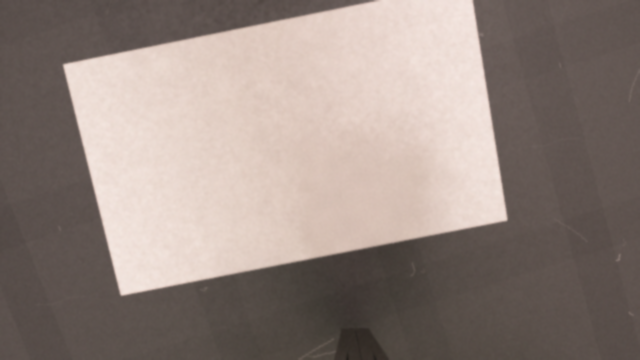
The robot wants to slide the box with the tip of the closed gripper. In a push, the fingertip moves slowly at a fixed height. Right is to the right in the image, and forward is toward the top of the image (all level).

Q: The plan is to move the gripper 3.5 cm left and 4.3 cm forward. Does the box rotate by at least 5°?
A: Yes.

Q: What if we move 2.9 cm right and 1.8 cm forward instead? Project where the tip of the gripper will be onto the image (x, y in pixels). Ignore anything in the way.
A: (454, 295)
